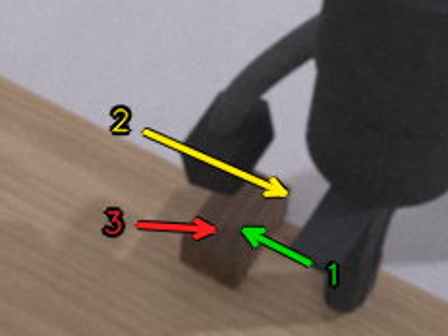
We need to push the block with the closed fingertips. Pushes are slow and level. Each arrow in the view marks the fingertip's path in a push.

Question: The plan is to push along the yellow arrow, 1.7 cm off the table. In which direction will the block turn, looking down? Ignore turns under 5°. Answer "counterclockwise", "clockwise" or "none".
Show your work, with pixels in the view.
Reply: The push goes from (145, 132) to (283, 192).
In the view, it goes mostly right.
The center of mass is at (235, 224). Projected to the push's height, it's at (236, 217).
The push's line passes above the center of mass.
Pushing right, above the center of mass, turns it clockwise.
Answer: clockwise
